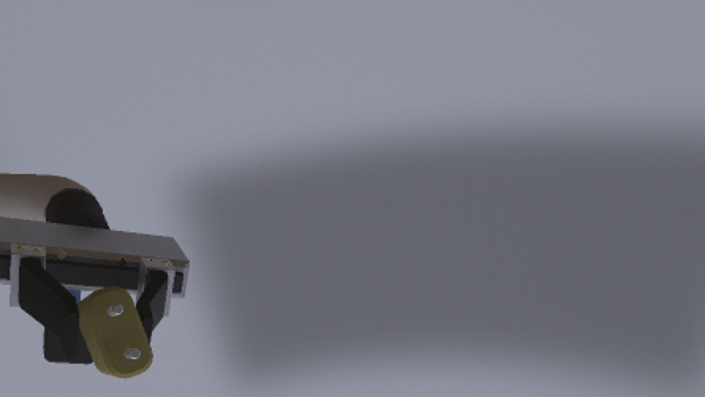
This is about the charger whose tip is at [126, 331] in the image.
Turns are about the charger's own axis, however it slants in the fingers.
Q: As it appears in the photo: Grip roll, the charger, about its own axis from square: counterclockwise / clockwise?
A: counterclockwise
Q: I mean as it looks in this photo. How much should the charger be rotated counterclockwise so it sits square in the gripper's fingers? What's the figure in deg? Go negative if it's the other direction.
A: -23
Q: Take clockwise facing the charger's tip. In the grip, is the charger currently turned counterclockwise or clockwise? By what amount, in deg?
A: 23° counterclockwise
